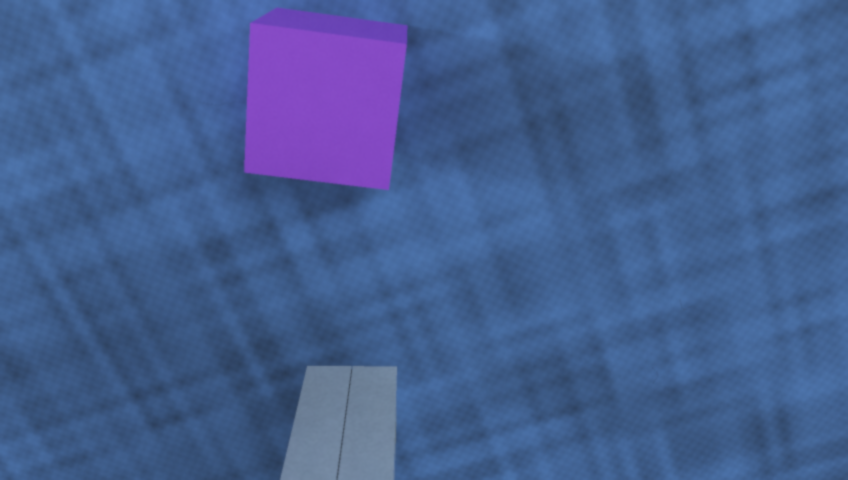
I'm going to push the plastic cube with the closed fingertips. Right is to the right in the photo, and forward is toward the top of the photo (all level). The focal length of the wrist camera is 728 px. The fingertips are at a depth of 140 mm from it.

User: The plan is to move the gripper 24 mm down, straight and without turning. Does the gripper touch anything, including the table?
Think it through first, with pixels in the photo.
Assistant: Path of the gripper's tip: [353, 385] to [361, 323]
Height above the table: 14 mm to -9 mm
After 15 mm, a finger hits the table at [365, 329].
Answer: Yes

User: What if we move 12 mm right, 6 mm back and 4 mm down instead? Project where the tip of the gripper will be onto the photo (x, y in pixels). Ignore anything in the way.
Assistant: [413, 396]

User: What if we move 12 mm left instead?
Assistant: [293, 385]
